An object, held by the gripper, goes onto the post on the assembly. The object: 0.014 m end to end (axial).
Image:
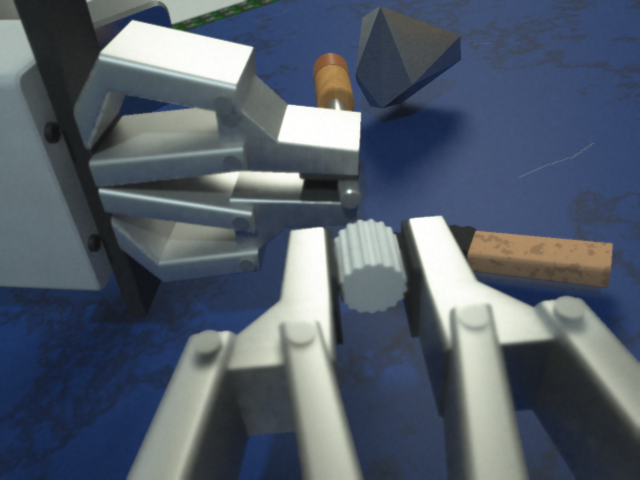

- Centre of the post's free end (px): (350, 200)
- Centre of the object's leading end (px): (365, 244)
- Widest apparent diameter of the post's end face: 22 px
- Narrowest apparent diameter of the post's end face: 18 px
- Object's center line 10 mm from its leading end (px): (370, 275)
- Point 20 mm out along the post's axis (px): (359, 254)
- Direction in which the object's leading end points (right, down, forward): [-0.05, -0.64, 0.77]
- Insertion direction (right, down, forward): [-0.05, -0.64, 0.77]
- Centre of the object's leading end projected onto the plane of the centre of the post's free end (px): (357, 202)
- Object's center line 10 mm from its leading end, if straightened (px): (370, 275)
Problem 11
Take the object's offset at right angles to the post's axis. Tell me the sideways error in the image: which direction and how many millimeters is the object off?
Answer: Right, 1.5 mm
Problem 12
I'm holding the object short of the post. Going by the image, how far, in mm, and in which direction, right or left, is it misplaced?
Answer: 1.5 mm, right
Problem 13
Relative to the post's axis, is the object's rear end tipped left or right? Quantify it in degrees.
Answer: 0°
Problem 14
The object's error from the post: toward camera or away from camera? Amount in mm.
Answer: Away from camera, 1.1 mm.
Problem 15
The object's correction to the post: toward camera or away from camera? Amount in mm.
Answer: Toward camera, 1.1 mm.
